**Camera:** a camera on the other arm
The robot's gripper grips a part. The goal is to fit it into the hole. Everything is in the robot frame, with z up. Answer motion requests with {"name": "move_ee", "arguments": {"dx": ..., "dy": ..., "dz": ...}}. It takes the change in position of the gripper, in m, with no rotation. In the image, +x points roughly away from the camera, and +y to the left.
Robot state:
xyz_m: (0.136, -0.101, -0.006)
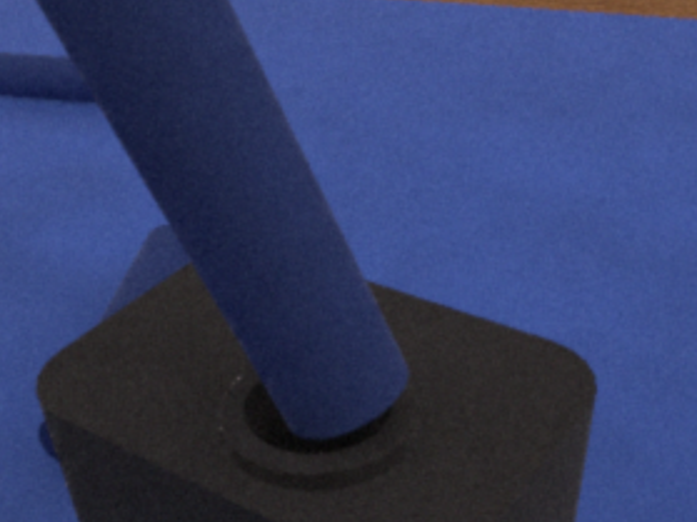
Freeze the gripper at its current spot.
{"name": "move_ee", "arguments": {"dx": 0.000, "dy": 0.000, "dz": 0.000}}
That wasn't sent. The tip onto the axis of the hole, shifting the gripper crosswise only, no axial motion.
{"name": "move_ee", "arguments": {"dx": 0.003, "dy": 0.004, "dz": 0.000}}
